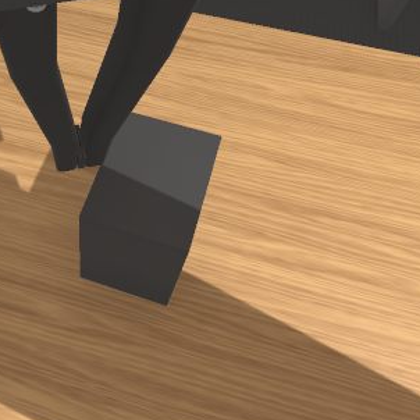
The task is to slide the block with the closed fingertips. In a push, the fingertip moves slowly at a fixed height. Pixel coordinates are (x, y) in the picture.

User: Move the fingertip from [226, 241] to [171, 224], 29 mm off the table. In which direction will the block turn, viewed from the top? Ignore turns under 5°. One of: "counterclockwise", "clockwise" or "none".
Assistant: none
